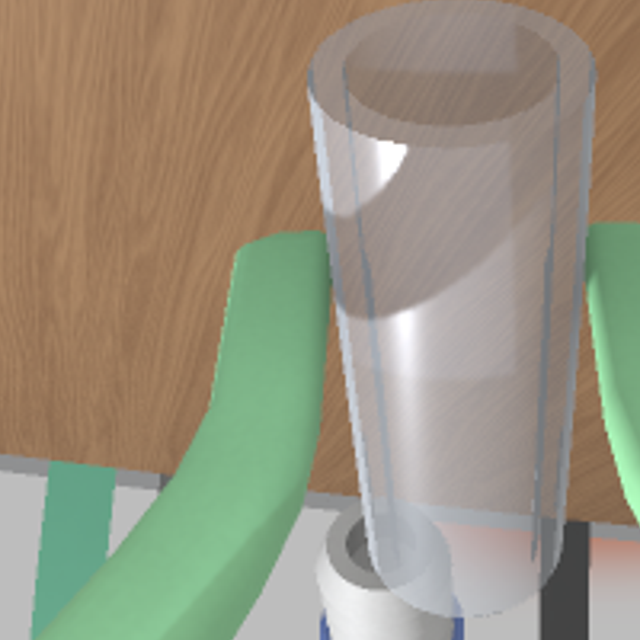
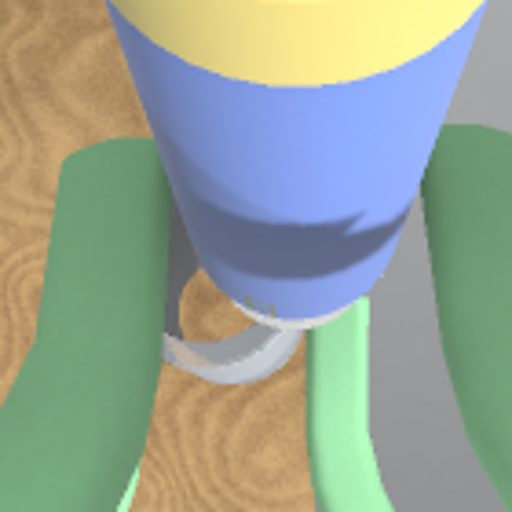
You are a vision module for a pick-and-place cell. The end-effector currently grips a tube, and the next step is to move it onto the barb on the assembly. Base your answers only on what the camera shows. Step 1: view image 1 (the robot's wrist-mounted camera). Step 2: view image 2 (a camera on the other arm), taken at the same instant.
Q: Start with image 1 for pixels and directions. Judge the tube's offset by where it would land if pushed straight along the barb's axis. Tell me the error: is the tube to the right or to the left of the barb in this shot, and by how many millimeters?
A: To the right, 8.6 millimeters
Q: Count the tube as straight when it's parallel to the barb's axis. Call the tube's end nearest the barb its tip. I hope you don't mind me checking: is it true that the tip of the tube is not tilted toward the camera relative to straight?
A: No
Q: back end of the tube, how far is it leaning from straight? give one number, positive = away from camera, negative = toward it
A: +4°
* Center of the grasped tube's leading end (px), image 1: (465, 537)
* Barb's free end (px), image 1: (381, 542)
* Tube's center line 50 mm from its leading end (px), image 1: (453, 118)
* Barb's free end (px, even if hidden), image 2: (293, 260)
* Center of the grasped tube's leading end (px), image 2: (202, 264)
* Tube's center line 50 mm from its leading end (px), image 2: (231, 309)
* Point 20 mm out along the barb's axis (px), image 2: (293, 295)
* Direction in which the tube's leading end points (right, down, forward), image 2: [-0.02, -0.10, -0.99]
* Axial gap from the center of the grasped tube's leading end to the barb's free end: 1.1 mm
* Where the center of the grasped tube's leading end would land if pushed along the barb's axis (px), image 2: (201, 262)
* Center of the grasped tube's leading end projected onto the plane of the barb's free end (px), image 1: (465, 542)
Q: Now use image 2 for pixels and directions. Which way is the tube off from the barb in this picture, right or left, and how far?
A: Left, 8.6 mm
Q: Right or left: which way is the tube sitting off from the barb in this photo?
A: left
